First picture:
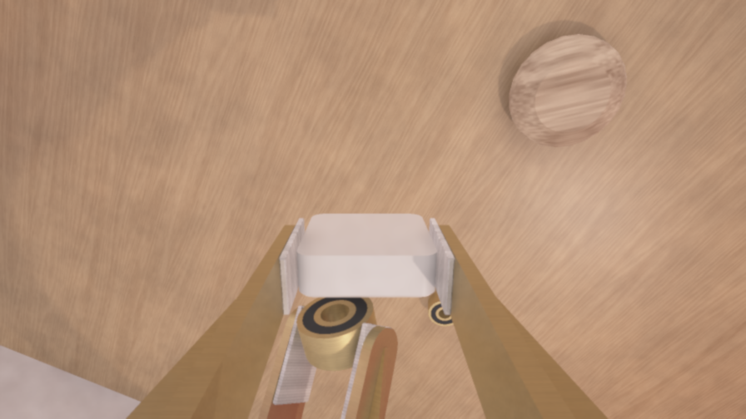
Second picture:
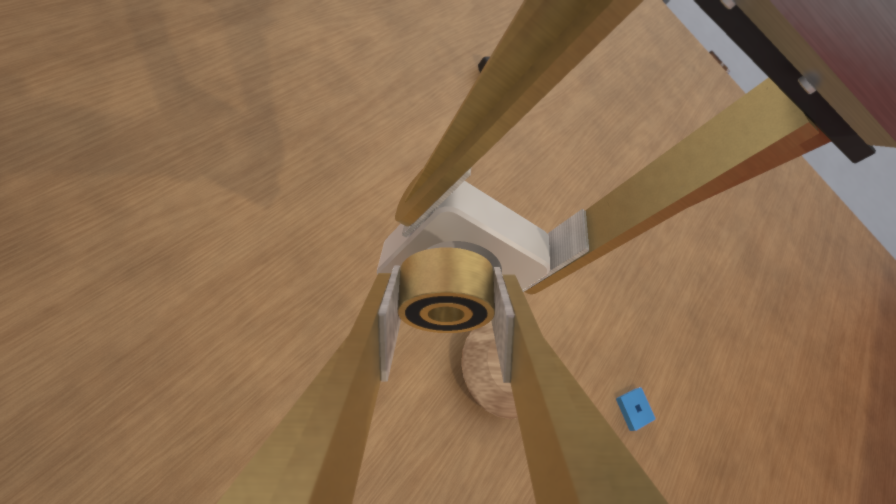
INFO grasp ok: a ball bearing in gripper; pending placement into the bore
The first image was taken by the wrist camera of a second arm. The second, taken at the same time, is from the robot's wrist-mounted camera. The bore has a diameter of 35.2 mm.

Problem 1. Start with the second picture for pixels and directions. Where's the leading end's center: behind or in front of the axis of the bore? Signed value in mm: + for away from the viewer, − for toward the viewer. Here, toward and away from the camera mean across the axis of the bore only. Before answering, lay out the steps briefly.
The second picture: leading end at (446, 272), bore at (459, 270)
The first picture: leading end at (334, 312), bore at (363, 270)
Let g be the gap along the axis, d the offset away from the second picture's camera, and s the offset to the right in the second picture
s ≈ -4.8 mm
In the second picture it looks 1.4 mm out along the axis: 0.77 g + 0.64 d + 0.01 s = 1.4
In the first picture it looks 18.3 mm out along the axis: 0.91 g - 0.35 d + 0.22 s = 18.3
Solving: g = 15.1 mm, d = -15.9 mm
So: -15.9
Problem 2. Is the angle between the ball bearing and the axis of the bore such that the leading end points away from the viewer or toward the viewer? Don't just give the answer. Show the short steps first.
If it were straight, the ball bearing would be seen about 51° from end-on
It's seen about 60° from end-on
Its rear end leans 60 - 51 = 9° away from the viewer, so its leading end points toward the viewer
So: toward
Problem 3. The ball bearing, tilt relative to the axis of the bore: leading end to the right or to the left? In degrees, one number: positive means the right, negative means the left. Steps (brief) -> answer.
Leading end at (446, 272)
10 mm back along its center line: (446, 296)
If it were straight, that would be at (443, 294)
The difference has a component of 3.0 px to the right
At about 2.8 px/mm, that's 3.0 / 2.8 = 1.1 mm
Its rear end leans asin(1.1 / 10) = 6° that way, so its leading end points to the left
So: -6
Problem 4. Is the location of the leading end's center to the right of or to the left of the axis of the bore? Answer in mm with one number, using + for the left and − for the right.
4.8
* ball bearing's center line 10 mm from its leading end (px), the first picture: (339, 331)
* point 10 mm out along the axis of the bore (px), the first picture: (363, 290)
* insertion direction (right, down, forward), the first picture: [0.00, -0.96, -0.28]
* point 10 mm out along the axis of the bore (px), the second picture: (457, 289)
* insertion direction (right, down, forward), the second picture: [0.11, -0.75, 0.65]
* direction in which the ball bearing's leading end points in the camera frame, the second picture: [0.02, -0.85, 0.52]
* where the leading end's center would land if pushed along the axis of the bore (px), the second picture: (450, 242)
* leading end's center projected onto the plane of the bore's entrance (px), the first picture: (334, 281)
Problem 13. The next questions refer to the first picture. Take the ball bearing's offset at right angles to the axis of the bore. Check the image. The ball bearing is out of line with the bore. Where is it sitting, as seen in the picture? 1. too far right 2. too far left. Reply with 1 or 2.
2
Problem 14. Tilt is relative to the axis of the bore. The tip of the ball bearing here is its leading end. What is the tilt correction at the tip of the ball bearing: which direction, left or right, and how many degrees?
Right, 10°
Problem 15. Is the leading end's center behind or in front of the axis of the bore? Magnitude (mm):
in front, 10.6 mm
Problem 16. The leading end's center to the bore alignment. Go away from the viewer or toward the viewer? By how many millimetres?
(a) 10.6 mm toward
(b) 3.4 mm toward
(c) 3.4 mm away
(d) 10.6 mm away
d
